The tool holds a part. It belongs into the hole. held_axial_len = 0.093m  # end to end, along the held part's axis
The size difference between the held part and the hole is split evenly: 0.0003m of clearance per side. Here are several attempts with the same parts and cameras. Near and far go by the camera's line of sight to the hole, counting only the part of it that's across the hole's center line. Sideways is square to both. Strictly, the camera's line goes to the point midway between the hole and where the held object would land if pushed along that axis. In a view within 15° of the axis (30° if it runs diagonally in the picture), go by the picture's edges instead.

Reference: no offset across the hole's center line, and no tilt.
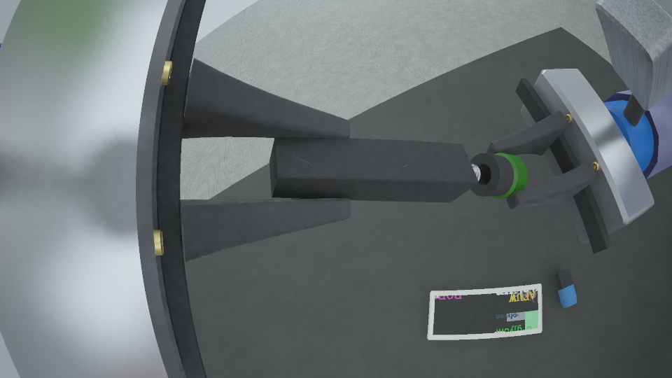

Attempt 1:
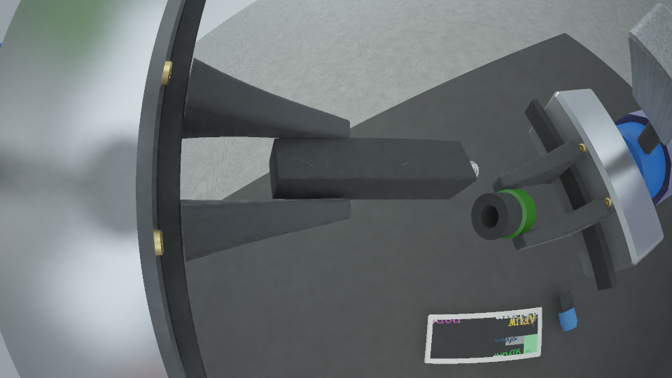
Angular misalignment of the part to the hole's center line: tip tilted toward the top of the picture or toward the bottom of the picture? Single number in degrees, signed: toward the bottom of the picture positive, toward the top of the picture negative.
-1

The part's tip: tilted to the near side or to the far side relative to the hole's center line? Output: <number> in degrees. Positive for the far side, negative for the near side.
0
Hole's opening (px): (488, 216)
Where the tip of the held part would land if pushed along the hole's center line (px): (471, 170)
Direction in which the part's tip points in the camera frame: [0.92, -0.02, 0.40]

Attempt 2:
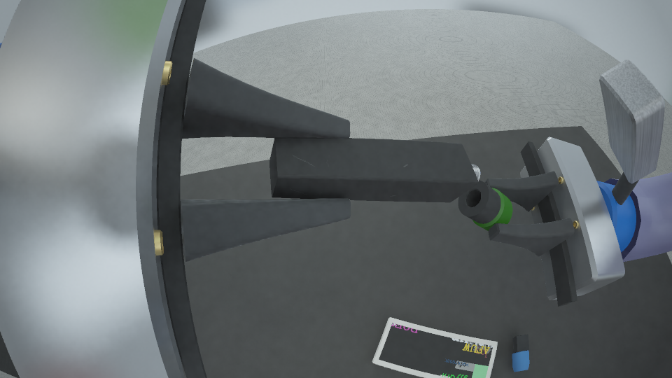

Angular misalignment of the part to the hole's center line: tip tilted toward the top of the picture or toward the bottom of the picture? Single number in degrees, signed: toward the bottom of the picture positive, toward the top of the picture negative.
-20
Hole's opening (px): (473, 198)
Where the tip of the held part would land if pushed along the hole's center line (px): (493, 189)
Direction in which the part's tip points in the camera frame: [0.92, 0.00, 0.38]

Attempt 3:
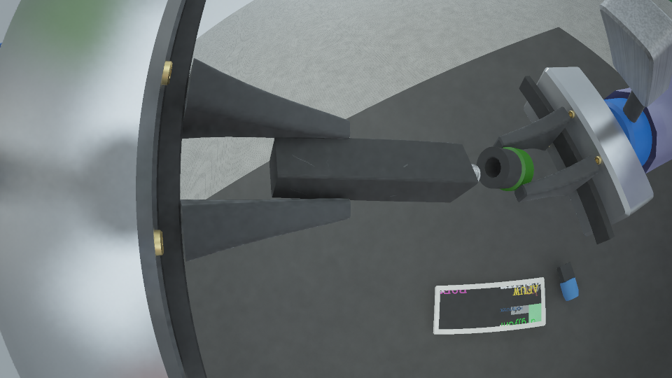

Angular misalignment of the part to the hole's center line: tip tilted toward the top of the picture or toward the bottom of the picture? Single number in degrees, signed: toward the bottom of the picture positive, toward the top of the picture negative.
0

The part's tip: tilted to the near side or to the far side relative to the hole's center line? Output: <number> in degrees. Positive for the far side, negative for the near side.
-1
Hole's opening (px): (492, 167)
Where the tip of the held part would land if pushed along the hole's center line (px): (489, 175)
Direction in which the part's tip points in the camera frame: [0.92, 0.00, 0.38]

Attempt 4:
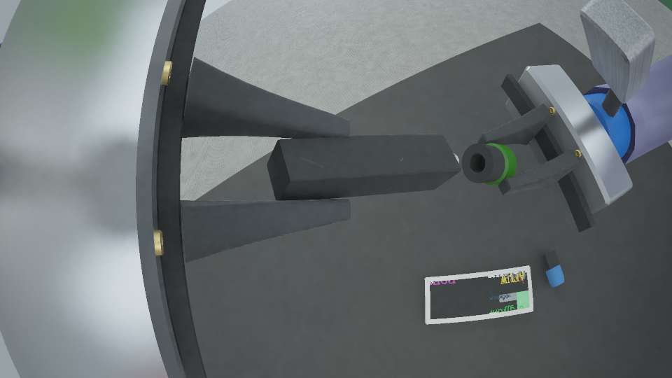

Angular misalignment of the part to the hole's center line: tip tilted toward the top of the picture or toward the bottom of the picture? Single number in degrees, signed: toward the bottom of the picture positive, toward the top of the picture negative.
-2

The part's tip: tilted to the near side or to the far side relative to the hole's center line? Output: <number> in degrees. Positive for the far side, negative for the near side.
7
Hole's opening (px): (476, 163)
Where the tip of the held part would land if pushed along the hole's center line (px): (470, 162)
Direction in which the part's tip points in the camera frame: [0.83, -0.09, 0.55]

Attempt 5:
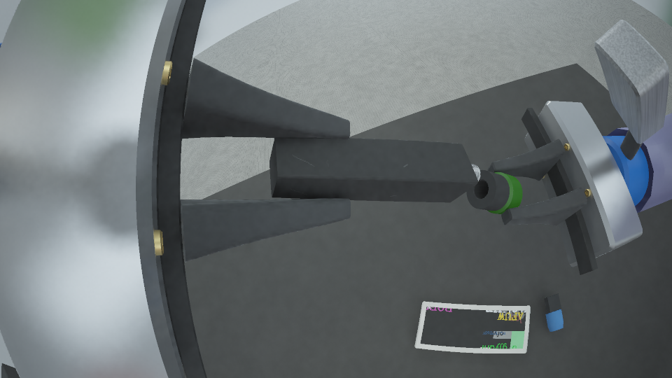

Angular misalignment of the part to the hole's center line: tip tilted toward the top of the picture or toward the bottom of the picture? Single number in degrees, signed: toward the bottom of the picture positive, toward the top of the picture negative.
-7

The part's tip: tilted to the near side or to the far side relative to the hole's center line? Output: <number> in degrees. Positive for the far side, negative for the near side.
3
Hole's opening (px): (480, 189)
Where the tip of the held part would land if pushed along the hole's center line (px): (495, 180)
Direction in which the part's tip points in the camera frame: [0.92, 0.00, 0.38]

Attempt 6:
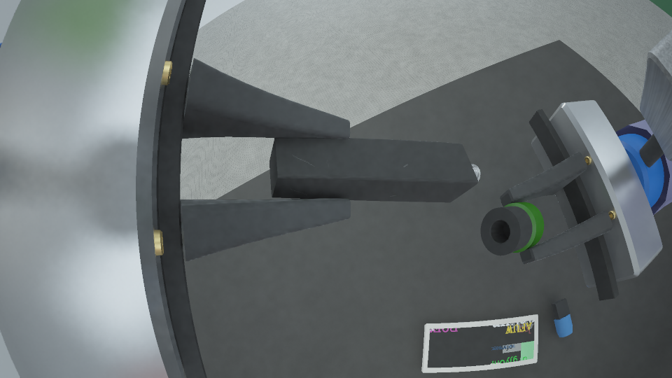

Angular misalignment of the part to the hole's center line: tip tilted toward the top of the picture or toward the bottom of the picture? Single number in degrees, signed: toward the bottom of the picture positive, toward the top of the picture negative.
0

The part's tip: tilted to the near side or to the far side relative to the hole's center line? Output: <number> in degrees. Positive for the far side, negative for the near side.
-4
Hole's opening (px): (499, 231)
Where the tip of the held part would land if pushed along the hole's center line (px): (473, 174)
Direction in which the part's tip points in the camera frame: [0.92, 0.00, 0.38]

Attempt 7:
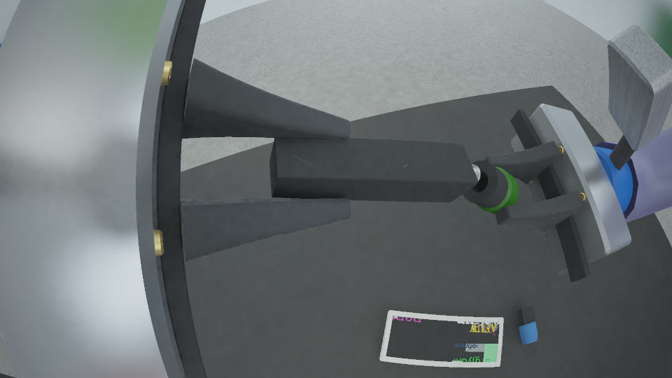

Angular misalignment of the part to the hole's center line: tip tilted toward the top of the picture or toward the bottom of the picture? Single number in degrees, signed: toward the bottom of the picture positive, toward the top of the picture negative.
-15

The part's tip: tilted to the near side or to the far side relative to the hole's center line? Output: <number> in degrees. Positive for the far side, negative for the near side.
-3
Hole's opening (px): (478, 181)
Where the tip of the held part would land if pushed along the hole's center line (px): (478, 176)
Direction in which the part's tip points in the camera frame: [0.92, 0.00, 0.38]
